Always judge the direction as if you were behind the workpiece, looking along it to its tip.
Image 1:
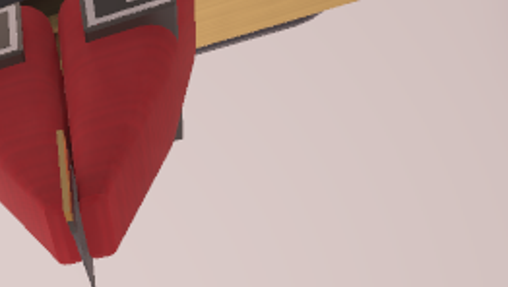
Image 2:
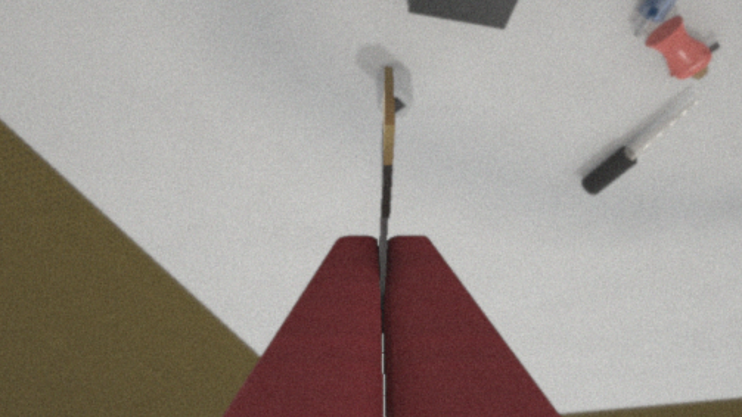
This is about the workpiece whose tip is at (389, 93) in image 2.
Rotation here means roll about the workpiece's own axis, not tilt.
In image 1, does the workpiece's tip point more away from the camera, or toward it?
toward

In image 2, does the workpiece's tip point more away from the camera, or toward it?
toward
